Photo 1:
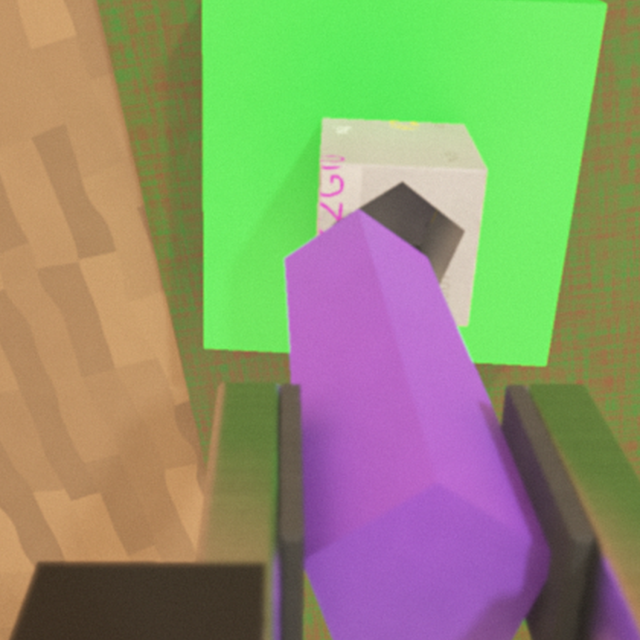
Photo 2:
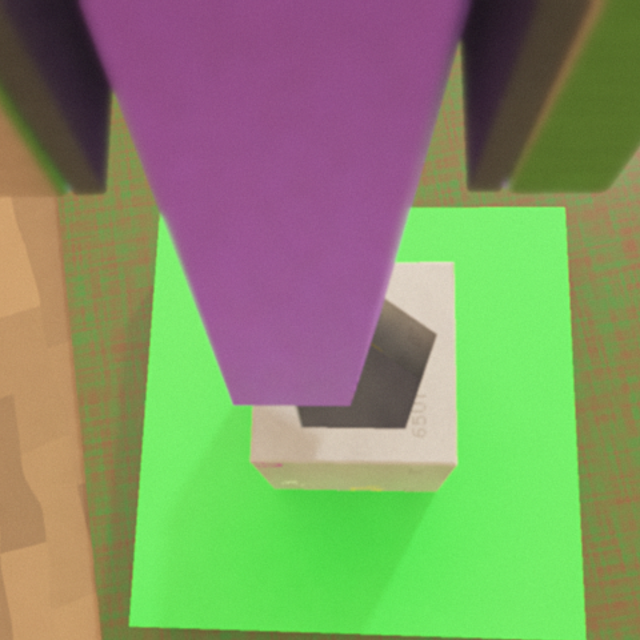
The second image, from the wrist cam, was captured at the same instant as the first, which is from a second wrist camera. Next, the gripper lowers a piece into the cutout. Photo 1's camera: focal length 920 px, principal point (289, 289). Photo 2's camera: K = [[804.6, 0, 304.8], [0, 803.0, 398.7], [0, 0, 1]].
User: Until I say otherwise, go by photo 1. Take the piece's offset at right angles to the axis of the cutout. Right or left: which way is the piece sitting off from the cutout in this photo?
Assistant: left
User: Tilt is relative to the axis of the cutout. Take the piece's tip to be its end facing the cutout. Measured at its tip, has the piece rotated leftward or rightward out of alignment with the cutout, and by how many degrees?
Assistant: Leftward, 4°
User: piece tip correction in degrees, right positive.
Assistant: 4
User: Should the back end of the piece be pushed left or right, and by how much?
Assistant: Left, 4°
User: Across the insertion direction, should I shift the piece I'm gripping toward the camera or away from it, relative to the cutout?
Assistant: I should shift it away from the camera.
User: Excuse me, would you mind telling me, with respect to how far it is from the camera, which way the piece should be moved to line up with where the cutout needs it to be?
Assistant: Farther from the camera
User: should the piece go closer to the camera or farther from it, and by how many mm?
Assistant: farther from the camera, 1 mm
